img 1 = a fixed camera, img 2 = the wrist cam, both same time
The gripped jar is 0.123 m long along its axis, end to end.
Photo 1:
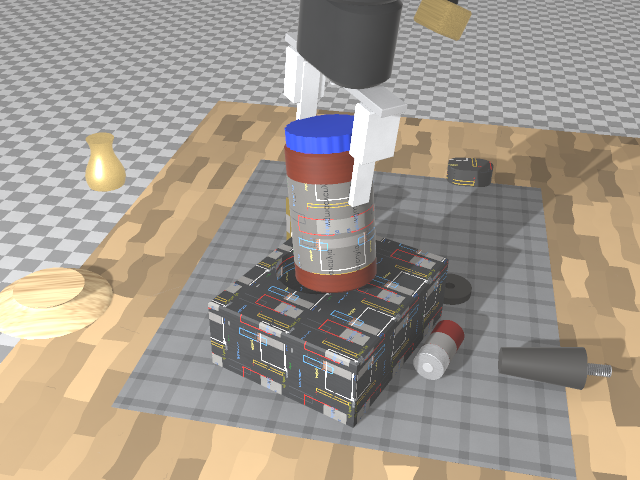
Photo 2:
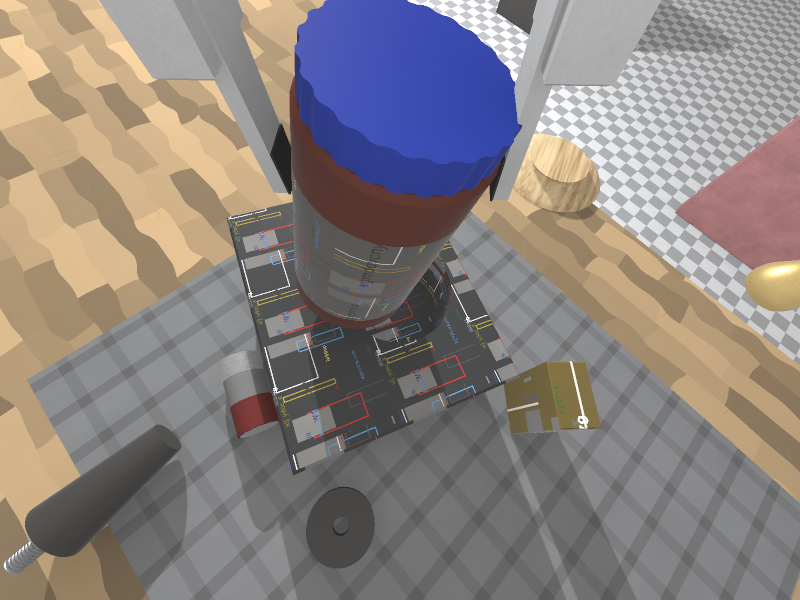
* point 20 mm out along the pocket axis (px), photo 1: (317, 249)
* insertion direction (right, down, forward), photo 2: [-0.11, 0.40, 0.91]
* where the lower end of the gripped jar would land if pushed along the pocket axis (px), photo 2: (353, 284)
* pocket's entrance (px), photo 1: (317, 269)
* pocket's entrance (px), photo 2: (396, 288)
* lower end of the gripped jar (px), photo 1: (336, 274)

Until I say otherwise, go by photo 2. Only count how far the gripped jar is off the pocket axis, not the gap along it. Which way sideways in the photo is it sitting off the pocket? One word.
left

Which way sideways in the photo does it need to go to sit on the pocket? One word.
right

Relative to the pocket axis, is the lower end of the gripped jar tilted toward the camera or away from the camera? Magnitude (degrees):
0°

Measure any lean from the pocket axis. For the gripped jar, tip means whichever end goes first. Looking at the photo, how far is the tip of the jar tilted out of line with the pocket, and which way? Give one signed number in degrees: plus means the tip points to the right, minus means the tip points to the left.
-9°
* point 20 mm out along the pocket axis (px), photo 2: (400, 273)
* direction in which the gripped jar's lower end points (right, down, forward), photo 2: [-0.26, 0.37, 0.89]
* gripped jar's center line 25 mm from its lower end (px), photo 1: (334, 246)
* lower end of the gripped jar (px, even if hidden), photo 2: (353, 277)
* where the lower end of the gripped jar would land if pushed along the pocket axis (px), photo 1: (335, 285)
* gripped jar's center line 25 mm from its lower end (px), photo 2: (359, 256)
